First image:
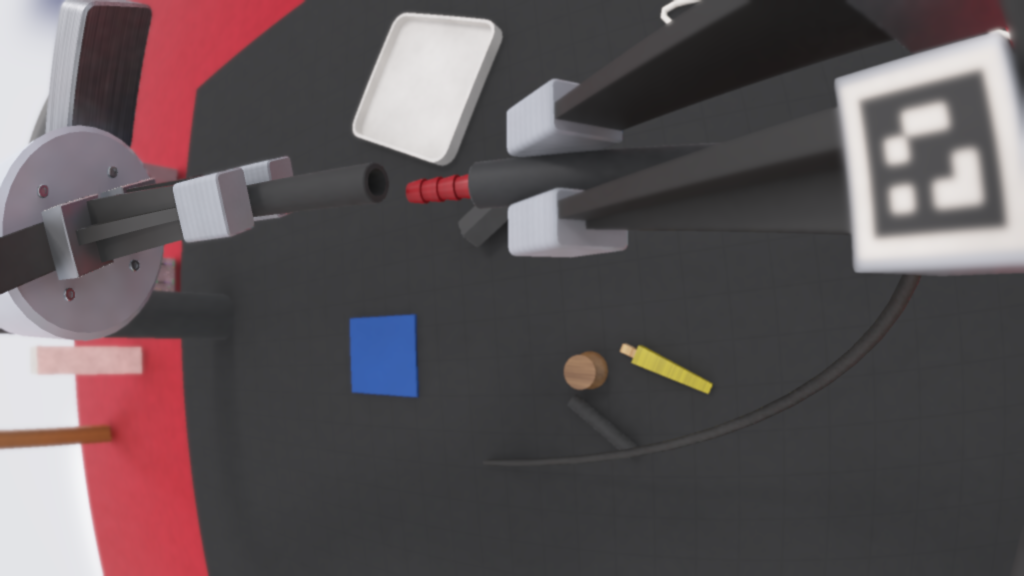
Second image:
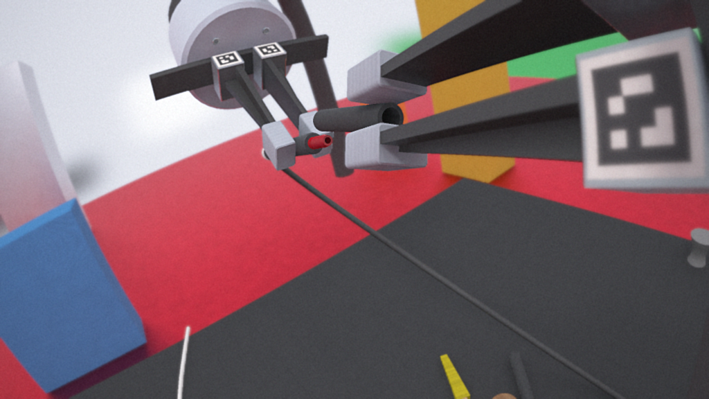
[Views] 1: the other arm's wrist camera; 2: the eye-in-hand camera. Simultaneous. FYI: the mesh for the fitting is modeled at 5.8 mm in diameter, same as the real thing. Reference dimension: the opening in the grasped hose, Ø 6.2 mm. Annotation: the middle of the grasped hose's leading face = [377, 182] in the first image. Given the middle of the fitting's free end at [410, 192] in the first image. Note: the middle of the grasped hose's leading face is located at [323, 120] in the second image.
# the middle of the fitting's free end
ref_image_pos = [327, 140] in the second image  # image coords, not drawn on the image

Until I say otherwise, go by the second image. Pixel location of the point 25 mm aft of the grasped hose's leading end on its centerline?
[350, 119]
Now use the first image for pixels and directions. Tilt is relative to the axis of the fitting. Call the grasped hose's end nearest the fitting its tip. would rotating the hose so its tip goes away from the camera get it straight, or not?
yes
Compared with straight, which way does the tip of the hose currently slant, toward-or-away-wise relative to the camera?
Toward the camera
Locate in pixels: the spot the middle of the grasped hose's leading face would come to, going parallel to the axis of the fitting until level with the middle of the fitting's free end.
[391, 180]
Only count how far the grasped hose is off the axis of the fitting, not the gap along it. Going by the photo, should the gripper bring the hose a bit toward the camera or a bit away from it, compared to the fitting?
A bit away from the camera, 7.9 mm.
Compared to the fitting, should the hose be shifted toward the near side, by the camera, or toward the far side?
Toward the far side, 7.9 mm.
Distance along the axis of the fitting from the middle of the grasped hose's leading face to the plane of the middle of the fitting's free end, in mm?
3.7 mm
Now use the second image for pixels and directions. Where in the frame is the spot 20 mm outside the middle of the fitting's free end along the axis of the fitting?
[349, 136]
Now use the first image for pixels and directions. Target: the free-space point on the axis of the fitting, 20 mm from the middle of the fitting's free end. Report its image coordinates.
[341, 201]
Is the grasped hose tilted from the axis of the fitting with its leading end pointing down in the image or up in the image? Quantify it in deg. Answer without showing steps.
down, 1°
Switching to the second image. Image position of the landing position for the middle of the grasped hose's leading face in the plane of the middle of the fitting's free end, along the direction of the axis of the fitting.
[319, 121]
